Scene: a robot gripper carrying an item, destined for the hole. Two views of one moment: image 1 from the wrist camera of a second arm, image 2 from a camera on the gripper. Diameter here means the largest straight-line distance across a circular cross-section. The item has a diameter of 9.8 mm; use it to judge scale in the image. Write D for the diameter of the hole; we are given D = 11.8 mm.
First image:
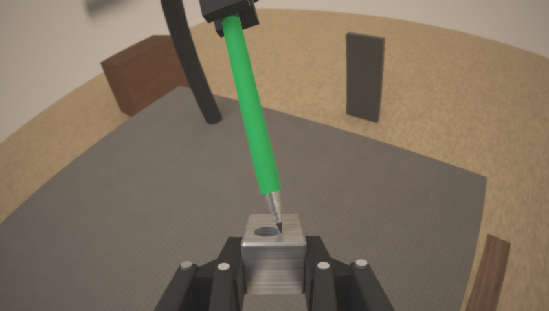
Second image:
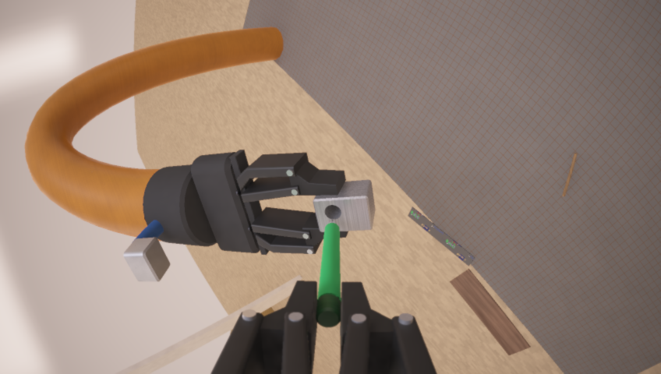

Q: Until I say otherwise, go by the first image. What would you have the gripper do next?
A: Swing the item's rear end 13° right and 13° to the near side, pivoting on its leading end. Shift the item 6.6 mm left and 1.6 mm to the far side. Then slide it straight in.
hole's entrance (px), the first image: (266, 231)
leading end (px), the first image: (281, 232)
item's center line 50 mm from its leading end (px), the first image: (255, 125)
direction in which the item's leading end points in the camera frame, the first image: [0.24, 0.96, -0.11]
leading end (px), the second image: (332, 220)
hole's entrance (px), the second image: (332, 212)
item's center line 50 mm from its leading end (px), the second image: (331, 248)
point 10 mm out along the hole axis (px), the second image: (330, 220)
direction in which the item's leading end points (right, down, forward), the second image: [0.03, -0.21, 0.98]
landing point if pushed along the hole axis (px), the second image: (332, 220)
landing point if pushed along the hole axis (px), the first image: (281, 232)
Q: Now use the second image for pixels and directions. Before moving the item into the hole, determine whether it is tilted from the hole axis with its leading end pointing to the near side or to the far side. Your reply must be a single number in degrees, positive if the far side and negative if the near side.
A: 17
